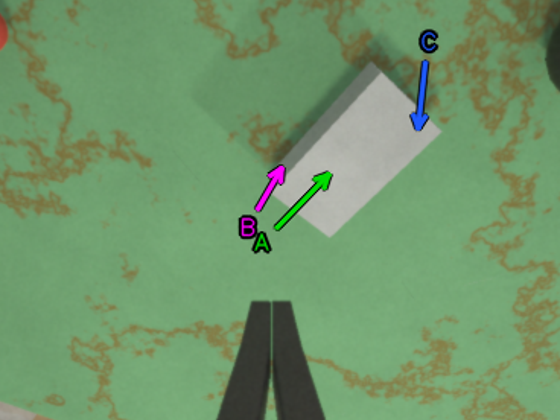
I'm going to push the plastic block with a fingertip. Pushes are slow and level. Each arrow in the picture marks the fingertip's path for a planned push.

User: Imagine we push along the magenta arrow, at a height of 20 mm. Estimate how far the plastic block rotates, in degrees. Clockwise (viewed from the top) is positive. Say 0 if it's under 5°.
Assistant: 15
